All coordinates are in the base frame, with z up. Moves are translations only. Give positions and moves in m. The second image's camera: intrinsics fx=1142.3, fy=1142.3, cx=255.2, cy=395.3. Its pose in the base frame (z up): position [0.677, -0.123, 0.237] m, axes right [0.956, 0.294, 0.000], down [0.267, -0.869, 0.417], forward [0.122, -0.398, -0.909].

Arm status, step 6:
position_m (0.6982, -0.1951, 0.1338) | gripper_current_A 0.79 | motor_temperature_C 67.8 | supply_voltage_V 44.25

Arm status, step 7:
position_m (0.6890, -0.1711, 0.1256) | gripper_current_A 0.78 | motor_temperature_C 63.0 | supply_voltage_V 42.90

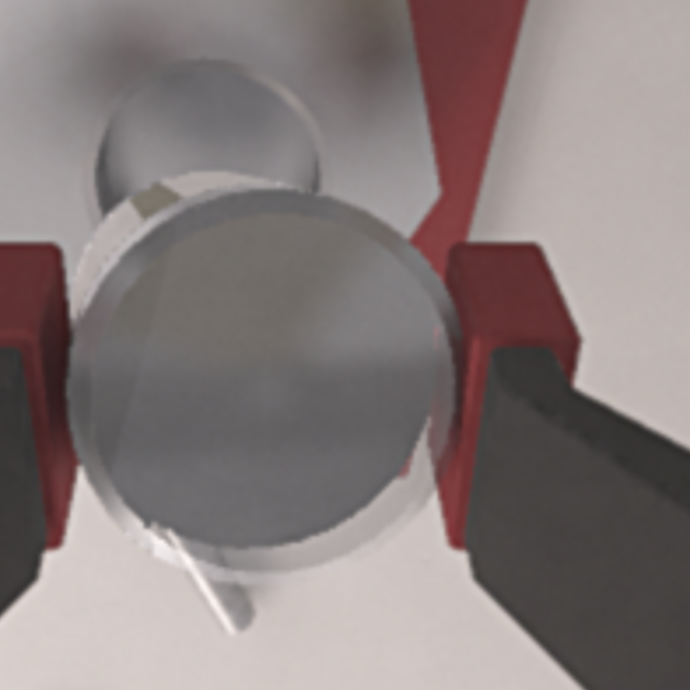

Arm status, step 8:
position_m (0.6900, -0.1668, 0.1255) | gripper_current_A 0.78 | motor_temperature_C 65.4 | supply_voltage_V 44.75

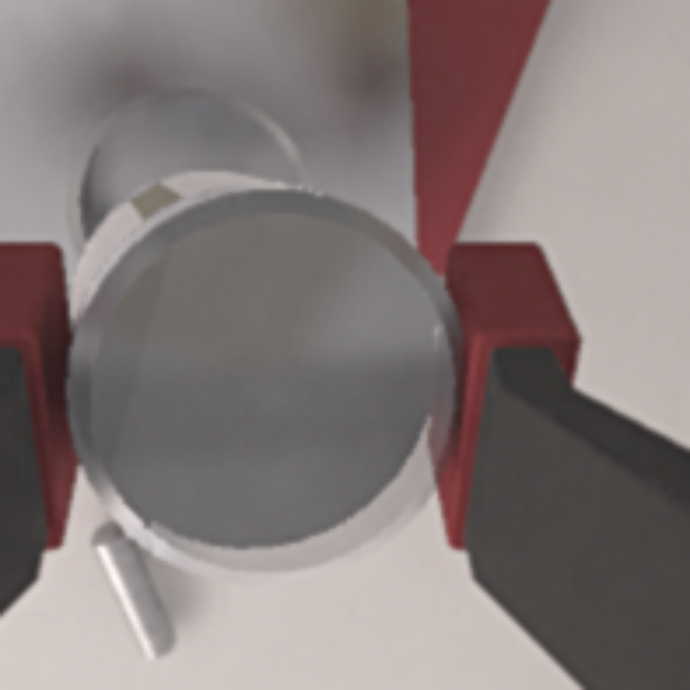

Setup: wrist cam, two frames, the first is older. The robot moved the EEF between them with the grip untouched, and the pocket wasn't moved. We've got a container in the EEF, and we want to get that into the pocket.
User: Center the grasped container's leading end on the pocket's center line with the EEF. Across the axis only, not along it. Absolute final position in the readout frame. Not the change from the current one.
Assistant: (0.6855, -0.1683, 0.1255)
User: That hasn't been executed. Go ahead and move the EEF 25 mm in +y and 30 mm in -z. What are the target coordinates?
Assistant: (0.6900, -0.1418, 0.0955)
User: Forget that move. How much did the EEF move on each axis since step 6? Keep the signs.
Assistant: (-0.0082, 0.0283, -0.0083)
